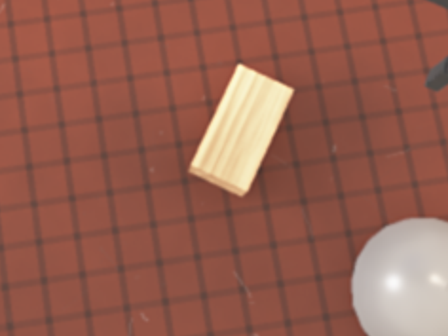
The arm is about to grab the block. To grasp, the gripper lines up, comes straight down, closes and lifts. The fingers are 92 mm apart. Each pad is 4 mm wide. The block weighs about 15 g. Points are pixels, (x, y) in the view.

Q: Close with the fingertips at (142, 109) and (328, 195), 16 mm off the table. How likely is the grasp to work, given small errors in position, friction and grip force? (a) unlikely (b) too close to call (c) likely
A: b
